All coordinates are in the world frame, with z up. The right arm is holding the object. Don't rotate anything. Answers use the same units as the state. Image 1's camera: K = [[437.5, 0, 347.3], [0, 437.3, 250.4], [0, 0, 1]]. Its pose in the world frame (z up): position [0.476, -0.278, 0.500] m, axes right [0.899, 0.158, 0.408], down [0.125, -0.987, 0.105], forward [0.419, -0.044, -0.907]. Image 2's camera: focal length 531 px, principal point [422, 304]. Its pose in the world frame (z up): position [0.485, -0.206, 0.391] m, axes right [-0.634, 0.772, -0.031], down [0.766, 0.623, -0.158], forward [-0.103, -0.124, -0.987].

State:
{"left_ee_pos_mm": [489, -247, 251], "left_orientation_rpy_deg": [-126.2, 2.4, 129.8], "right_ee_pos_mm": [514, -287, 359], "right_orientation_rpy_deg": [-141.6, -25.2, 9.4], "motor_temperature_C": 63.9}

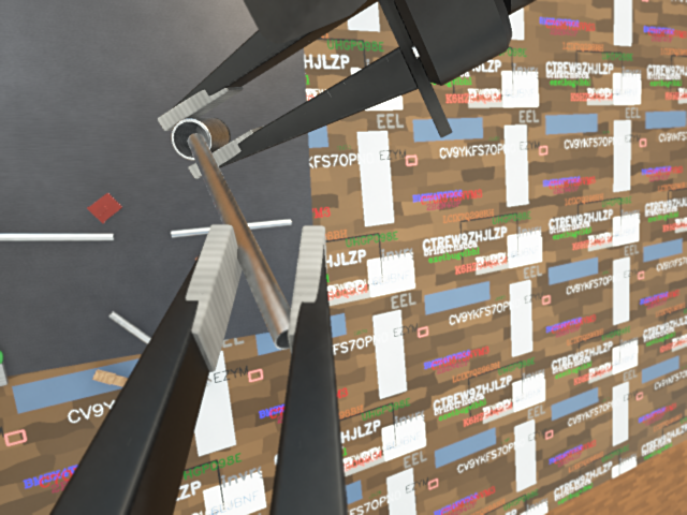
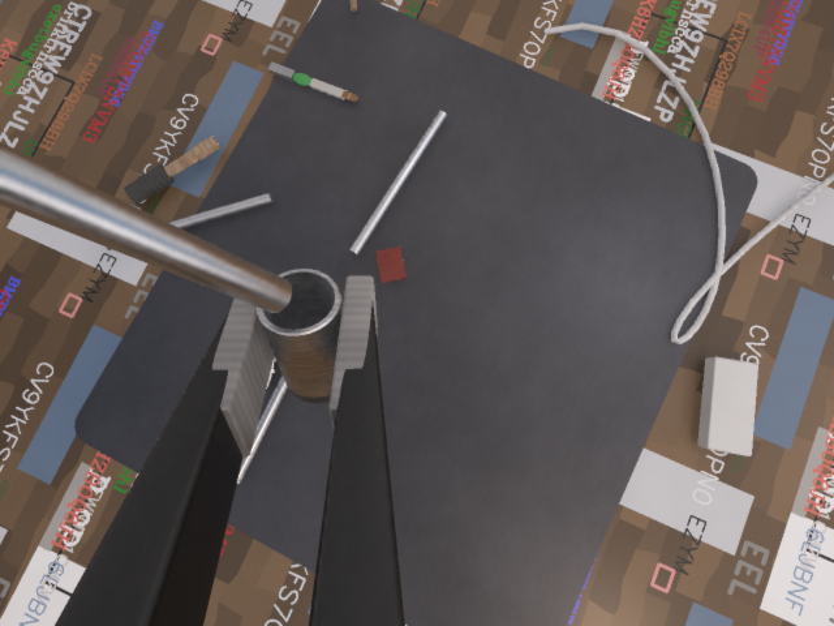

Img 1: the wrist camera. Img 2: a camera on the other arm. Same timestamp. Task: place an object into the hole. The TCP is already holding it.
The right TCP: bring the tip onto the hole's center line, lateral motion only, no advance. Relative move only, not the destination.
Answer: [-5, -1, -2]
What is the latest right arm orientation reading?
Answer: [-141.6, -25.2, 9.4]
